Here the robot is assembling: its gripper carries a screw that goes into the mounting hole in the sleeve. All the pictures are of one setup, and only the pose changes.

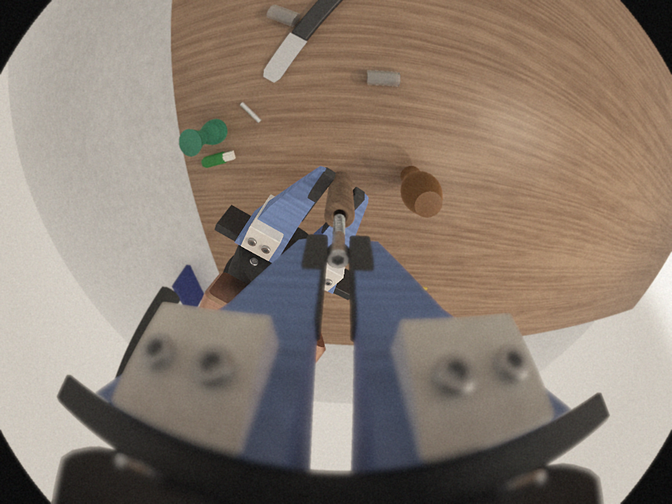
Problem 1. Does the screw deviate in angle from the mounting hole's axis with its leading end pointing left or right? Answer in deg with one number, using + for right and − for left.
0
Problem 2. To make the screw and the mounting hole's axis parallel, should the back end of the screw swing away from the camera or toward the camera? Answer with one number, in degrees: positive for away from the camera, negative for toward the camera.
0
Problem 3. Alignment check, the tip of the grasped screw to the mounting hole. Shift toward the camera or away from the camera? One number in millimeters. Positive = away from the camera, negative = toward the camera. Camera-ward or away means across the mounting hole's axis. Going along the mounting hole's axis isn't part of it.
0.2
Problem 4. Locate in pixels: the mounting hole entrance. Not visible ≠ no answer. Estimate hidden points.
[339, 216]
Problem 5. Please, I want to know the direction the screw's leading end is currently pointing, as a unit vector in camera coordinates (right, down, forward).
[0.03, -0.58, 0.81]

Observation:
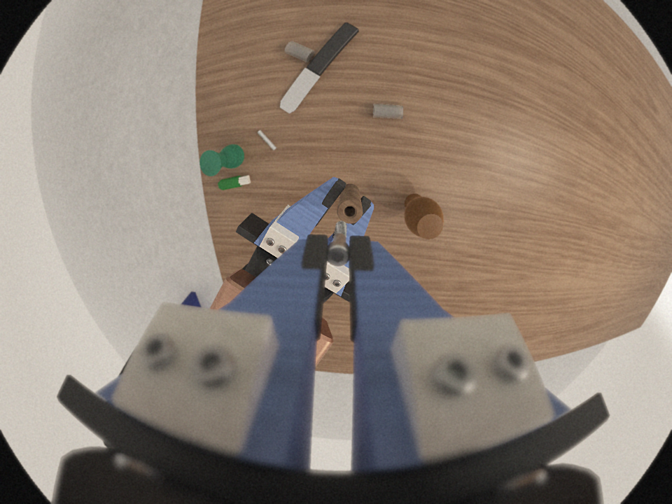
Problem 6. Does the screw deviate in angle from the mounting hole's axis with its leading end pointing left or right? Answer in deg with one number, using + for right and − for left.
0
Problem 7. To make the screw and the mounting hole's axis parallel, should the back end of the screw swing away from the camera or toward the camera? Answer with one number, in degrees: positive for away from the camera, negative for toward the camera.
0
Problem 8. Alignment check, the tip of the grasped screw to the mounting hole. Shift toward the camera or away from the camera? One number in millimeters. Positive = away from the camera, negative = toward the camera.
0.5
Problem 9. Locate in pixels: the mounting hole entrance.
[349, 211]
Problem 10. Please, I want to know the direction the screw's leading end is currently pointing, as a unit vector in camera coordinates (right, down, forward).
[0.06, -0.45, 0.89]

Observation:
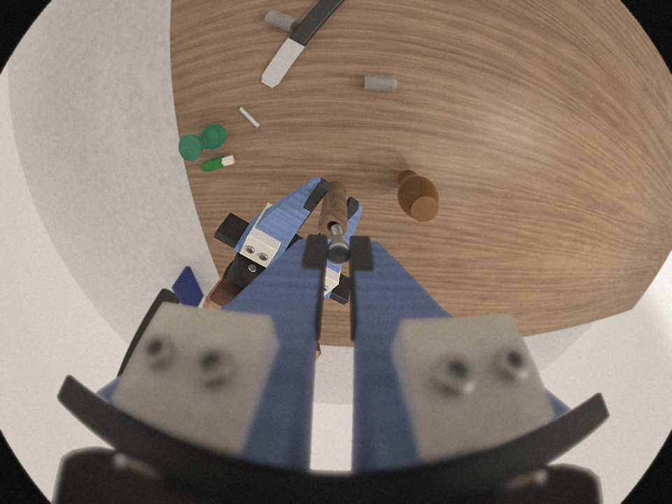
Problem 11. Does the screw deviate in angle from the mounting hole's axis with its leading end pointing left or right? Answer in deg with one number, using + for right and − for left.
-2
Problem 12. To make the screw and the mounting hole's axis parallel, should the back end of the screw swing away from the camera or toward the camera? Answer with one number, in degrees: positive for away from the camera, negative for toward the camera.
14
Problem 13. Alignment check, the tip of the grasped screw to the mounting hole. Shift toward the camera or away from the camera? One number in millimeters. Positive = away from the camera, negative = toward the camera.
1.8
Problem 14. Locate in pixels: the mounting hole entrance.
[332, 227]
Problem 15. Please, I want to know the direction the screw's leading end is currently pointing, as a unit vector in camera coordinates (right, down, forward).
[-0.03, -0.37, 0.93]
